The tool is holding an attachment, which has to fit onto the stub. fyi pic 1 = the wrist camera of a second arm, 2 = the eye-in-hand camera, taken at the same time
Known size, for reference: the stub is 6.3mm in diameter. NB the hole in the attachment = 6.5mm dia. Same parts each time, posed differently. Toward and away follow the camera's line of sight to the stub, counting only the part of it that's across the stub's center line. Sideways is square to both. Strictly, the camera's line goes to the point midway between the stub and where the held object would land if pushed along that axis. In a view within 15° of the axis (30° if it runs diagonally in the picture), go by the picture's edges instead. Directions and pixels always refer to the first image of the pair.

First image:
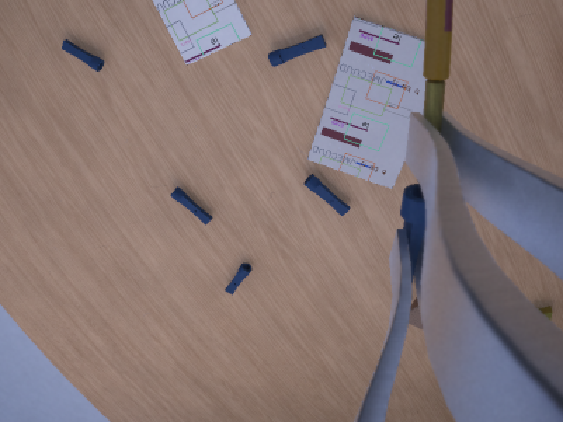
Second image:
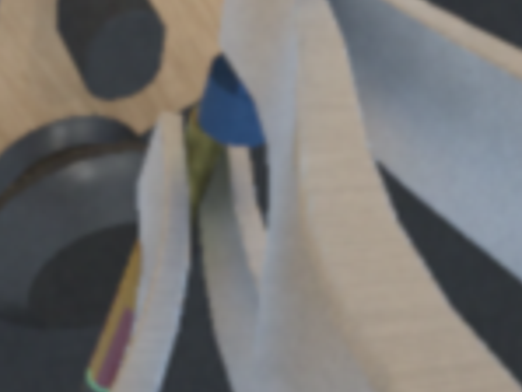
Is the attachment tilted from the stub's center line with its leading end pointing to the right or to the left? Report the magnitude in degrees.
right, 3°
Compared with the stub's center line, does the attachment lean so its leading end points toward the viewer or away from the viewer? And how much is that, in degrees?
toward, 9°
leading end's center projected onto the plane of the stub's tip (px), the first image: (421, 187)

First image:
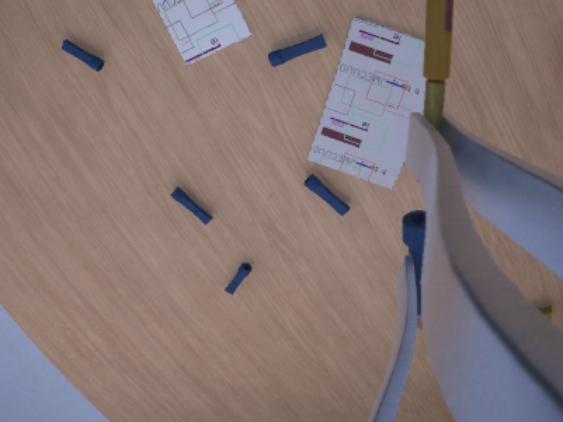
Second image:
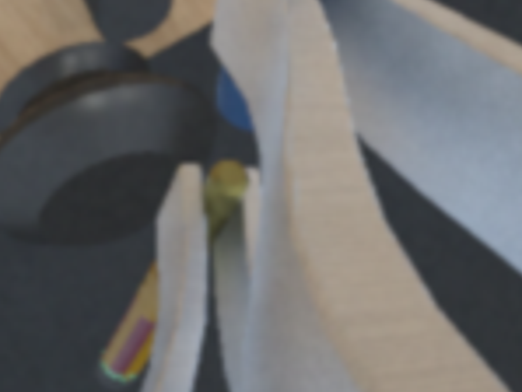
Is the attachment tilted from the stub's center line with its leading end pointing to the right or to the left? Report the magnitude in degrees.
left, 7°
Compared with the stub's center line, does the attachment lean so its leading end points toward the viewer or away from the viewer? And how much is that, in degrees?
toward, 8°
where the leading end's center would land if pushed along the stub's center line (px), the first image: (423, 179)
